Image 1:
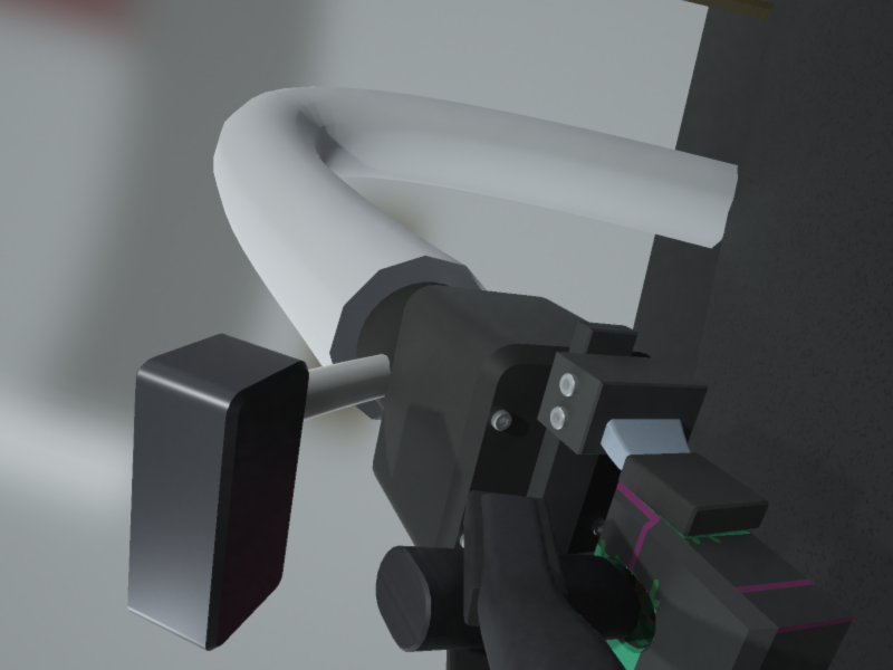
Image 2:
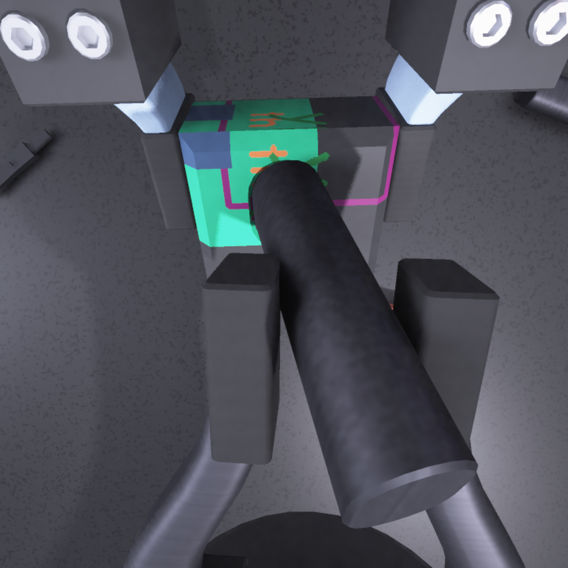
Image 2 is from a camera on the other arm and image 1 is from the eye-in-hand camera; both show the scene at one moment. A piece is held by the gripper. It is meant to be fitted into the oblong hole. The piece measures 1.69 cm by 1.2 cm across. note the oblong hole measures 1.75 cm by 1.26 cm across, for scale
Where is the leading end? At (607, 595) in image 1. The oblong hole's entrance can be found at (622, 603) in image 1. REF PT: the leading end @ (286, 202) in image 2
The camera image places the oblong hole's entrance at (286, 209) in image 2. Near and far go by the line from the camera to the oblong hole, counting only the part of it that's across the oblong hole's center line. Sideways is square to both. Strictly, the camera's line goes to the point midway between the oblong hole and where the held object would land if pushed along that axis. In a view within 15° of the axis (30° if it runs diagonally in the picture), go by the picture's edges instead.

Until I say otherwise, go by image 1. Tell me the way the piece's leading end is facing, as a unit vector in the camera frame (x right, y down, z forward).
[0.81, 0.23, 0.54]
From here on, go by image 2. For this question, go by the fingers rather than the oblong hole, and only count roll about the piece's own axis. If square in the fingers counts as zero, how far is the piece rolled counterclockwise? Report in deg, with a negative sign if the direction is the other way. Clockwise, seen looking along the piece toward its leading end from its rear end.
0
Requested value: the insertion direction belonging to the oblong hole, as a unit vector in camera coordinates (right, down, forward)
[-0.03, -0.65, 0.76]
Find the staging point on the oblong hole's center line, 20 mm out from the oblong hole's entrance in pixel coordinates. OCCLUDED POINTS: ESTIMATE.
(292, 279)
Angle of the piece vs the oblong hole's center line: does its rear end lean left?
no
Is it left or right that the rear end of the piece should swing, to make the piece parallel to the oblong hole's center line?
left
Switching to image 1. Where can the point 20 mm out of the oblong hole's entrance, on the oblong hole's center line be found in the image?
(534, 613)
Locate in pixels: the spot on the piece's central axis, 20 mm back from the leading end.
(533, 596)
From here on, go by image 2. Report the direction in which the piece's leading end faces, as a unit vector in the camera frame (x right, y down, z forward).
[-0.23, -0.71, 0.66]
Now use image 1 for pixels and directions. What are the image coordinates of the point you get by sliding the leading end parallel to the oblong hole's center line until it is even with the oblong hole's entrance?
(614, 595)
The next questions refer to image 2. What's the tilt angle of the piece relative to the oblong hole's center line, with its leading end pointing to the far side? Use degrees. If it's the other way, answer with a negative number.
-7
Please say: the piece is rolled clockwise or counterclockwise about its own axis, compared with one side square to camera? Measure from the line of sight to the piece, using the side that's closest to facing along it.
clockwise
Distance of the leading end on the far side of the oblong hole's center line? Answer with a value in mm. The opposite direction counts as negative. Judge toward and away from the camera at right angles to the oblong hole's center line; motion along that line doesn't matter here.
-2.4
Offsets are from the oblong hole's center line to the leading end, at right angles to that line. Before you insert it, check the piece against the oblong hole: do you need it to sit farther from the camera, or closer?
Farther
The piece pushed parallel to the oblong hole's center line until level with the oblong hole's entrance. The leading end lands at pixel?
(286, 197)
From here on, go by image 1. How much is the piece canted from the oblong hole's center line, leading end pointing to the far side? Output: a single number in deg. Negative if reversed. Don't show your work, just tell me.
12
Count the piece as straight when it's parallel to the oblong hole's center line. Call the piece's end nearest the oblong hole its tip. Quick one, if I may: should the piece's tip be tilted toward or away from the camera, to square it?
Toward
